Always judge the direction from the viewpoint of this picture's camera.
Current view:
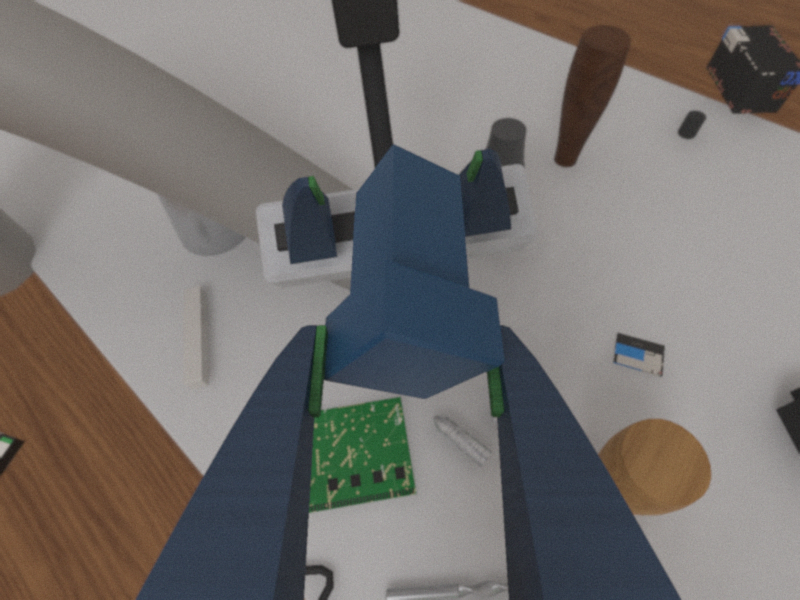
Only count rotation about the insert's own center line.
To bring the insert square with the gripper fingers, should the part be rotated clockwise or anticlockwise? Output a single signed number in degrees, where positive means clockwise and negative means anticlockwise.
-31
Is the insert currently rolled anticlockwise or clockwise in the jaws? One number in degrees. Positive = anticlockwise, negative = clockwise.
-31
